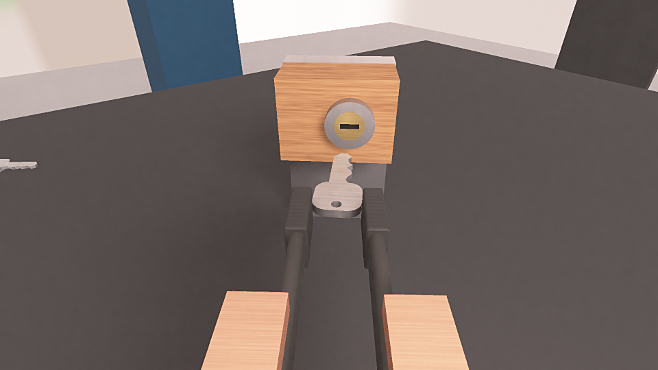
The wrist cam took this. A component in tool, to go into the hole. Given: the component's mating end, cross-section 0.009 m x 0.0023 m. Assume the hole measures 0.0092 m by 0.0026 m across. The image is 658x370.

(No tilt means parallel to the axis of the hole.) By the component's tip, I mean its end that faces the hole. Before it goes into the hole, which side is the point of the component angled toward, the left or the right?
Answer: It's angled toward the right.
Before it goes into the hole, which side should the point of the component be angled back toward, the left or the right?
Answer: It should be angled back toward the left.
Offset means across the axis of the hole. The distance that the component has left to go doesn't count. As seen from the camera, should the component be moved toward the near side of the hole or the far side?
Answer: near
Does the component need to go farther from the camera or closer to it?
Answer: Closer to the camera, by 7.6 mm.
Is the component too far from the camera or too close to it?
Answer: Too far from the camera, by 7.6 mm.
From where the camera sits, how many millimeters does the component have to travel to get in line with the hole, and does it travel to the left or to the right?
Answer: 1.6 mm, to the right
